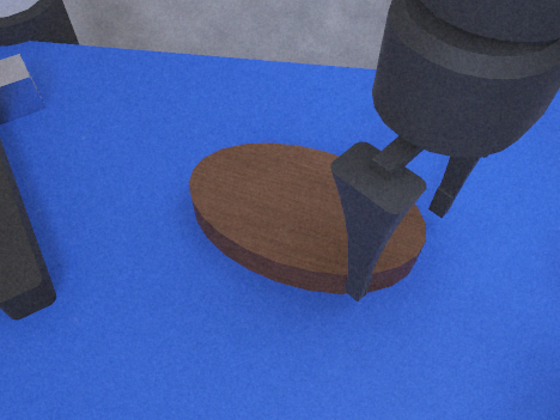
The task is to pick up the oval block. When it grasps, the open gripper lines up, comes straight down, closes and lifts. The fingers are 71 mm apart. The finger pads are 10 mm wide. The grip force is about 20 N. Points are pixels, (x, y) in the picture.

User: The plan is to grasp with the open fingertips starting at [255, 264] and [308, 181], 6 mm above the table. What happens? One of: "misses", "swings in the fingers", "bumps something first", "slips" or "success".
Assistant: bumps something first
